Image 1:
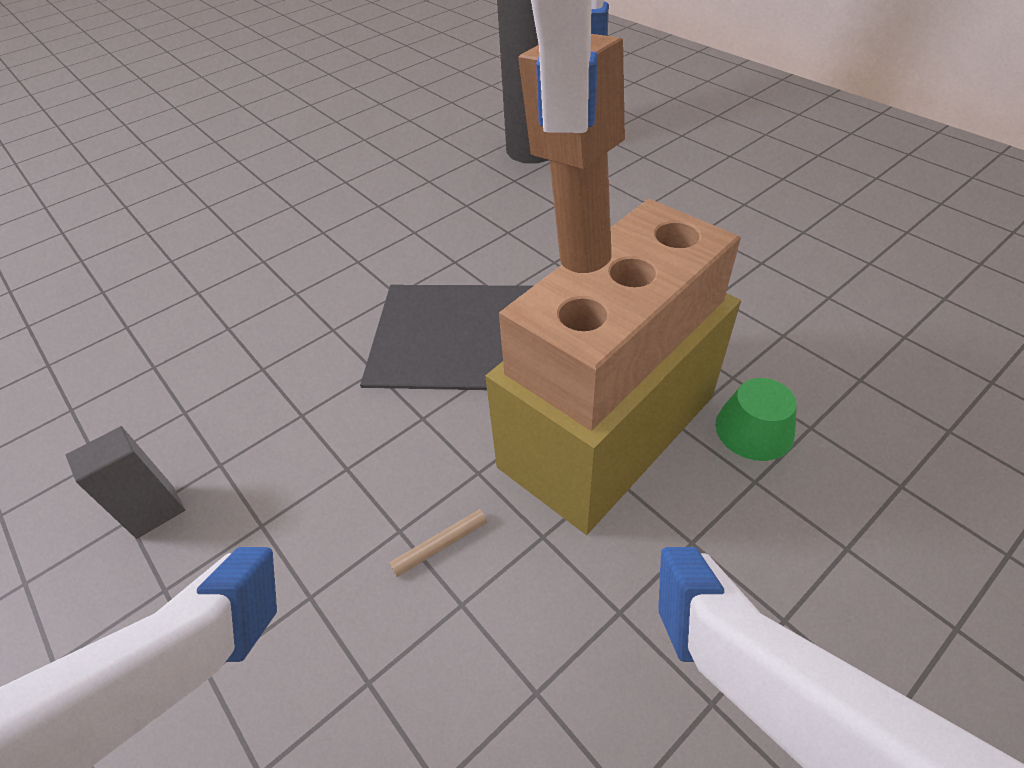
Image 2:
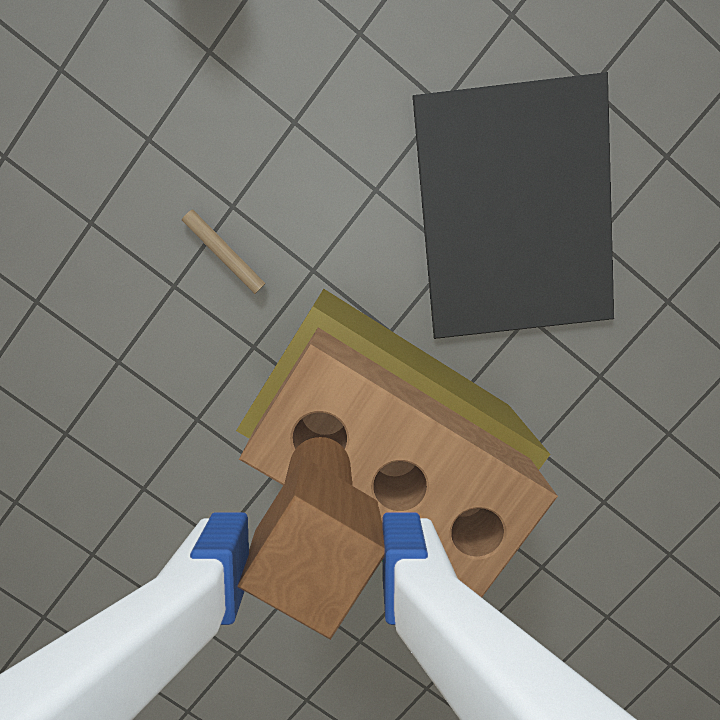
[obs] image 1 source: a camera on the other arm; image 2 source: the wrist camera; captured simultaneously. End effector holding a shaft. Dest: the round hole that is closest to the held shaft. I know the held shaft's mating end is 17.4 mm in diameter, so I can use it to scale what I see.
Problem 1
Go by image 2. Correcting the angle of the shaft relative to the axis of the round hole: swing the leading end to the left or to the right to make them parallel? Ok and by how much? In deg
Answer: right, 1°

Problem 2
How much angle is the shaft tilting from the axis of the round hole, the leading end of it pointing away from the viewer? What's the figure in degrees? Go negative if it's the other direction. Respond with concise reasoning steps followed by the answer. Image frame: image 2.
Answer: Leading end at [320, 465]
50 mm back along its center line: [315, 532]
If it were straight, that would be at [304, 556]
The difference has a component of 24.5 px toward the viewer
At about 4.42 px/mm, that's 24.5 / 4.42 = 5.5 mm
Its tail end leans asin(5.5 / 50) = 6° that way, so its leading end points away from the viewer
Answer: 6

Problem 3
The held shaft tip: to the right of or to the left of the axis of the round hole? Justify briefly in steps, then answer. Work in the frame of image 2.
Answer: Leading end at [320, 465], round hole at [319, 439]
Gap along the axis ≈ 22.9 mm
Pushed straight in, it lands at [324, 439]
Its miss has a component of 4.8 px to the right
Scale that way ≈ 3.1 px/mm
Offset = 4.8 / 3.1 = 1.5 mm
Answer: right
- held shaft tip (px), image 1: [585, 259]
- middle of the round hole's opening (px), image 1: [583, 313]
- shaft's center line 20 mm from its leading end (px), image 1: [582, 207]
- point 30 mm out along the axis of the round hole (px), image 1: [586, 245]
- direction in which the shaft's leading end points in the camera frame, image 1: [0.14, 0.69, 0.71]
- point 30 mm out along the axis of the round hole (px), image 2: [312, 475]
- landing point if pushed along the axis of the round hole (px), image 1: [583, 310]
